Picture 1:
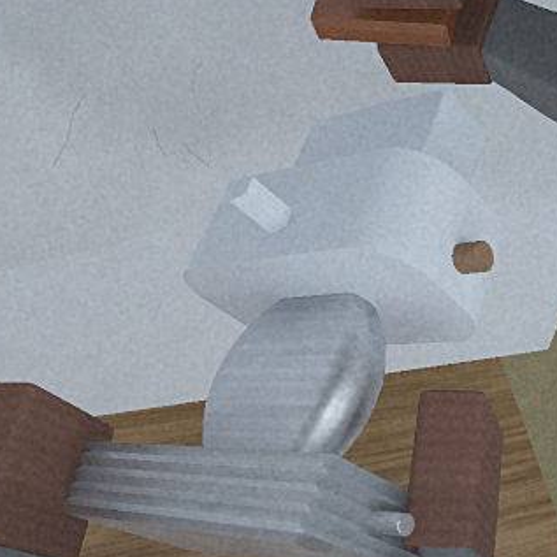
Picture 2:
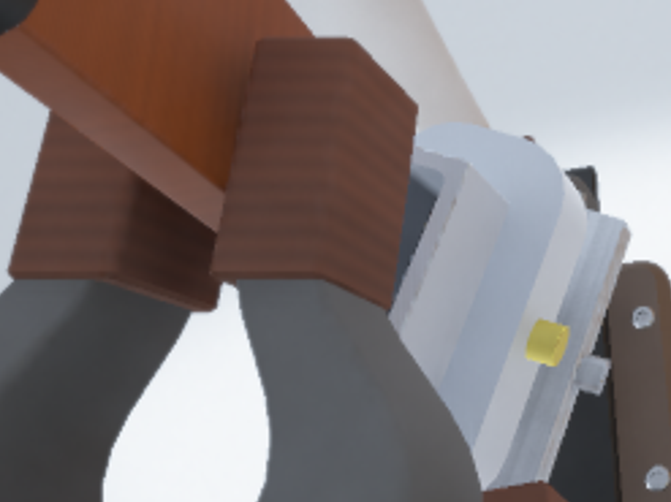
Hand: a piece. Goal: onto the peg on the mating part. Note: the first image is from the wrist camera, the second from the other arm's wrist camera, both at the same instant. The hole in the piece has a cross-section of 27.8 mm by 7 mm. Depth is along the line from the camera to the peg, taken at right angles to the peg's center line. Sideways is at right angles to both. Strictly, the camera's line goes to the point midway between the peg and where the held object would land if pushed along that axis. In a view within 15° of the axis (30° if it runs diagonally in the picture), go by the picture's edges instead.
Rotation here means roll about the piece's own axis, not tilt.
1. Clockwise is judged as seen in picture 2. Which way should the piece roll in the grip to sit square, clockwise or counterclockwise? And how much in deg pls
counterclockwise, 25 degrees

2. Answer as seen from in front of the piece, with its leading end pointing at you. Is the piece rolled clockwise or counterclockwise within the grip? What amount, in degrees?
clockwise, 25 degrees

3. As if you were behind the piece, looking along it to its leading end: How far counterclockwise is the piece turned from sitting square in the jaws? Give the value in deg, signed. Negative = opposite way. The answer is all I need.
+25

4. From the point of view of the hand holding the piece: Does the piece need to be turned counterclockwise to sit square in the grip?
no
